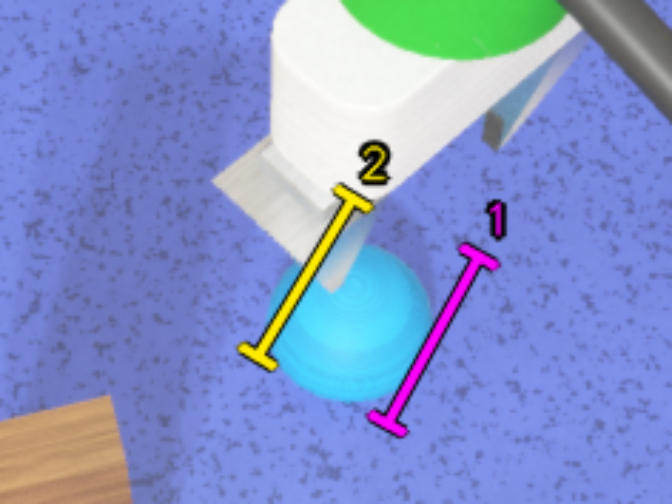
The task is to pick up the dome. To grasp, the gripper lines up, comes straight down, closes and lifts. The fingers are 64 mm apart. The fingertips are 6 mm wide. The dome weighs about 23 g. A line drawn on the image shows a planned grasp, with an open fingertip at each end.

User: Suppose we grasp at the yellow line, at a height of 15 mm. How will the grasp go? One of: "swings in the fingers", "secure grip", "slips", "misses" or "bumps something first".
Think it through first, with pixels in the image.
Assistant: Open fingertips: (257, 356) and (353, 198)
Way in: clear.
The fingers overlap it by 8 mm from their tips.
They meet a corner or a slope.
That's too steep for friction to hold.
Answer: slips
